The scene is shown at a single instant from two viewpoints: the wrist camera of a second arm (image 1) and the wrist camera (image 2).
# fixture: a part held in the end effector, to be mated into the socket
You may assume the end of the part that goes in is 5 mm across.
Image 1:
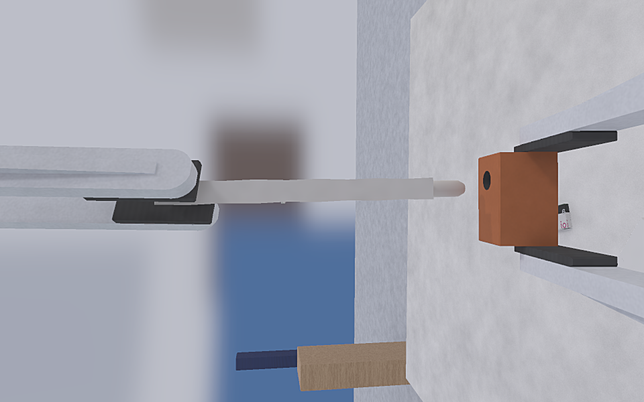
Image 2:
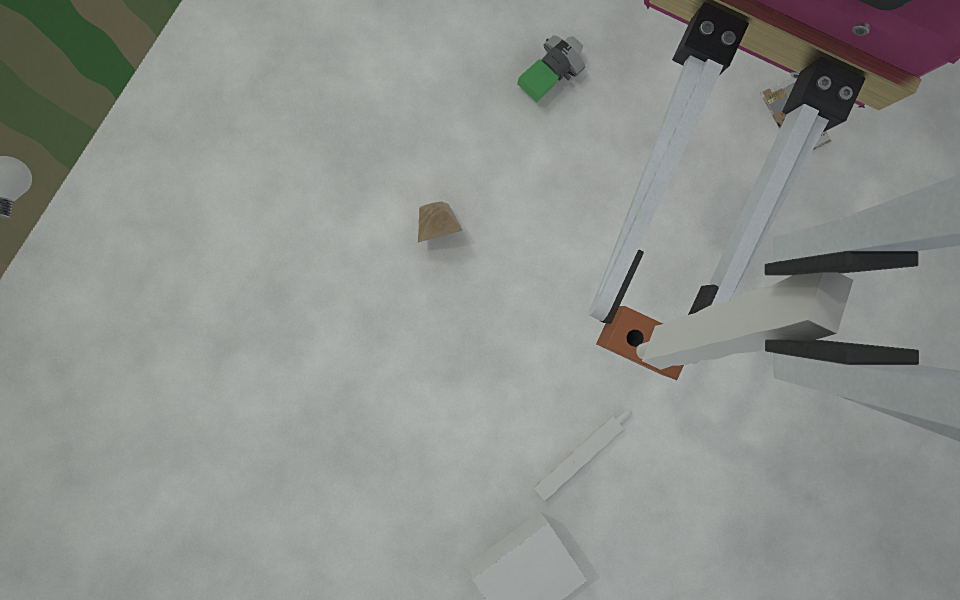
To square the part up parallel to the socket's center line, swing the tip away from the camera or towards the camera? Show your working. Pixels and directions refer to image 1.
If it were straight, the part would be seen about 71° from end-on
It's seen about 59° from end-on
Its rear end leans 71 - 59 = 12° towards the camera, so its tip points away from the camera
So: towards

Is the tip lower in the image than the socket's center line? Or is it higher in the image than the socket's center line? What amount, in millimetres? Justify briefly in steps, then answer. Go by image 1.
Tip at [462, 188], socket at [486, 180]
Gap along the axis ≈ 5.9 mm
Pushed straight in, it lands at [482, 188]
Its miss has a component of 7.8 px down in the image
Scale that way ≈ 3.36 px/mm
Offset = 7.8 / 3.36 = 2.3 mm
So: lower, 2.3 mm

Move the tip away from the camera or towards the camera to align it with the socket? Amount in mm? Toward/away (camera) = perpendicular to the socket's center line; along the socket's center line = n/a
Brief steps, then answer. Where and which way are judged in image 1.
Image 1: tip at [462, 188], socket at [486, 180]
Image 2: tip at [641, 352], socket at [635, 338]
Let g be the gap along the axis, d the offset away from image 1's camera, and s the offset downward in image 1
s ≈ 2.3 mm
In image 1 it looks 6.8 mm out along the axis: 0.93 g + 0.38 d = 6.8
In image 2 it looks 3.9 mm across the axis (down is positive): 0.96 d + 0.28 s = 3.9
Solving: g = 5.9 mm, d = 3.4 mm
So: towards, 3.4 mm
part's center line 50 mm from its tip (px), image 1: [298, 191]
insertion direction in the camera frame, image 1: [1.00, 0.00, -0.01]
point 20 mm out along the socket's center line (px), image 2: [653, 341]
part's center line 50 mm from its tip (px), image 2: [723, 329]
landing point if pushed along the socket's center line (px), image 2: [636, 350]

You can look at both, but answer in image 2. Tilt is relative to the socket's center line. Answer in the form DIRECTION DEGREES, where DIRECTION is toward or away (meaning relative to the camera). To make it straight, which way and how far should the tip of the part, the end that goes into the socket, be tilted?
away 4

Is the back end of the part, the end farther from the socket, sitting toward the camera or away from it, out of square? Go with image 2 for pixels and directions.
Away from it
